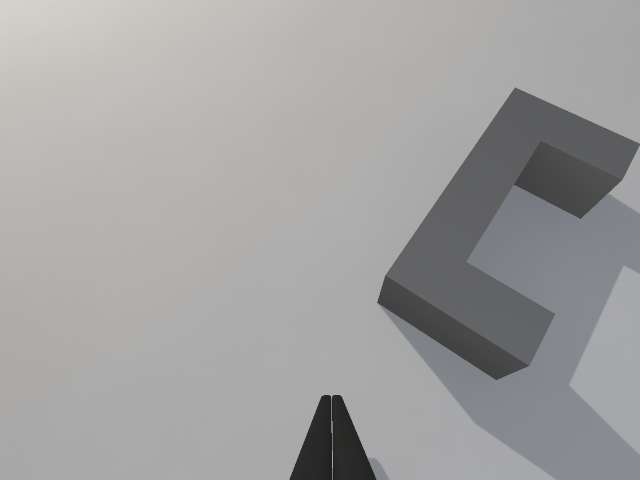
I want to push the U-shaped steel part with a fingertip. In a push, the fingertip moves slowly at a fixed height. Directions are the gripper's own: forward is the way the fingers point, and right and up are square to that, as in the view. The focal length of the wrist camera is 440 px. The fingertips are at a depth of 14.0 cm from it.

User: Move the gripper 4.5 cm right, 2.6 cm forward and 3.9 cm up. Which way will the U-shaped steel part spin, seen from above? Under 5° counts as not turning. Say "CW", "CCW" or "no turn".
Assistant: no turn
